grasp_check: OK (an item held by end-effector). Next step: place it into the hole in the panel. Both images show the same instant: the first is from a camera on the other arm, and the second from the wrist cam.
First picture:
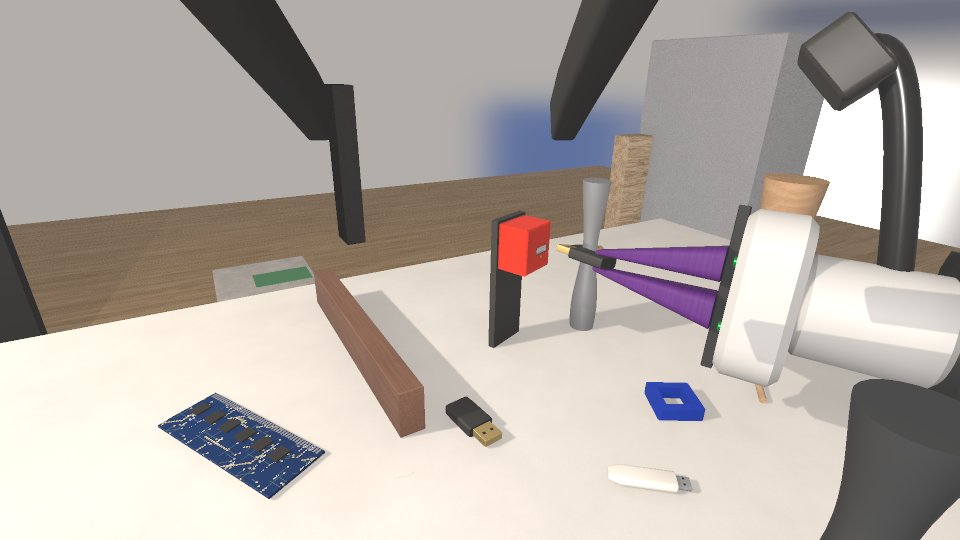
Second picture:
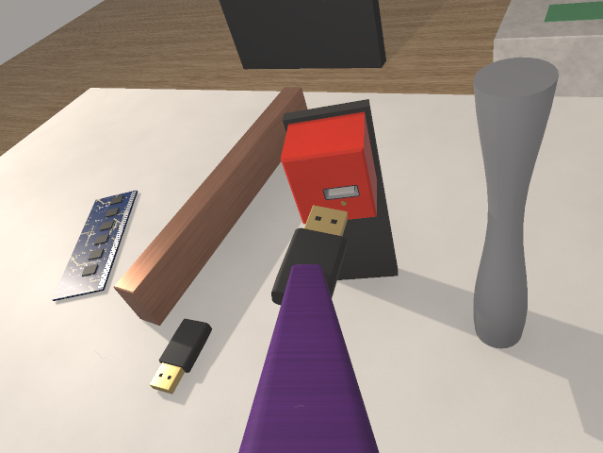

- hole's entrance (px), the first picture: [541, 249]
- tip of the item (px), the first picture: [561, 247]
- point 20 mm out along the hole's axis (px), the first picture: [566, 256]
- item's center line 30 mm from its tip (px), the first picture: [599, 260]
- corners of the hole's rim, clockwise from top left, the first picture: [536, 248], [546, 244], [545, 250], [536, 255]
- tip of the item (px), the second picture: [330, 212]
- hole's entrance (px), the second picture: [341, 192]
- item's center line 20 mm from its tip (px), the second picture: [314, 257]
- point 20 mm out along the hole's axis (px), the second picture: [338, 231]
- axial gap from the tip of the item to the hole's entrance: 17 mm
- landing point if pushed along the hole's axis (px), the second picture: [333, 180]
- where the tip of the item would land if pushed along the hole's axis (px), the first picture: [540, 241]
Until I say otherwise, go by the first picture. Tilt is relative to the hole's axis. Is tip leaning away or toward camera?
away
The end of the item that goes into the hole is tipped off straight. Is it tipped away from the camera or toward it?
away
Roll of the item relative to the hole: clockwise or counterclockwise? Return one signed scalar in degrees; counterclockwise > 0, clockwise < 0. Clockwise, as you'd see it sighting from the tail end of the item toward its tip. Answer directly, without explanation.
-14
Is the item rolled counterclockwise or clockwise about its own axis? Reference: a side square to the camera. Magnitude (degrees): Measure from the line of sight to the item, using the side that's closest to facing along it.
counterclockwise, 11 degrees
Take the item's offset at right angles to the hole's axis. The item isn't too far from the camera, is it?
No, it isn't.
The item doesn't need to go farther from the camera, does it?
Yes, it does.
